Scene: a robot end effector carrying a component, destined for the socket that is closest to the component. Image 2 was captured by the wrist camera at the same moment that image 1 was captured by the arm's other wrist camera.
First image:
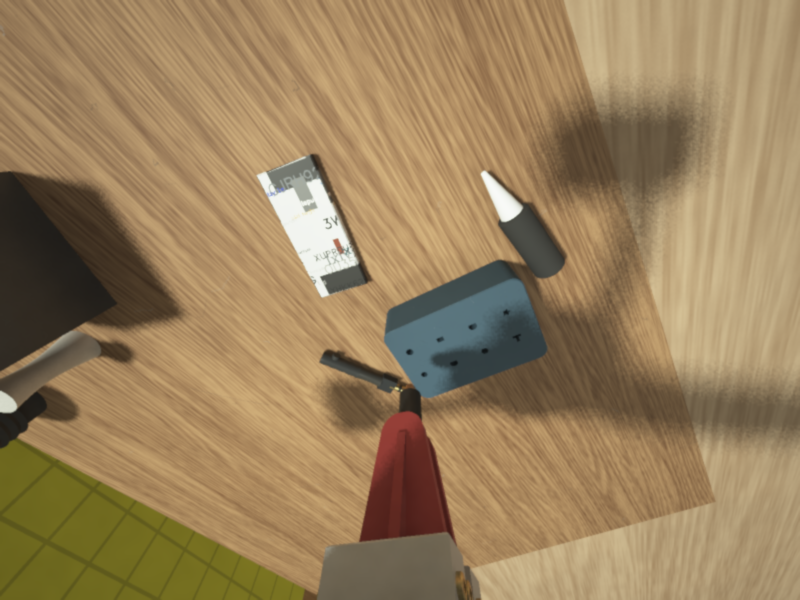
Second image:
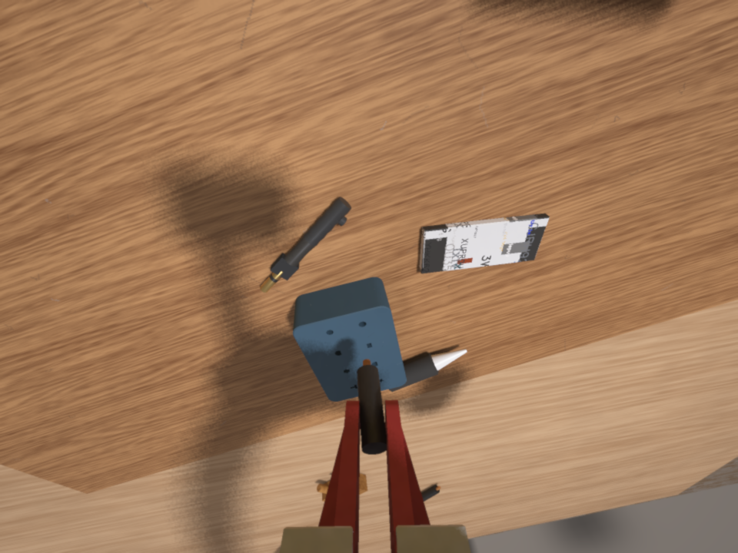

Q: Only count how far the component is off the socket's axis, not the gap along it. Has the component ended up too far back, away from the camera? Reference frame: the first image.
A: Yes
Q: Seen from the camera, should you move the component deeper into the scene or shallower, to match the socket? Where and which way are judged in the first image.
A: Shallower
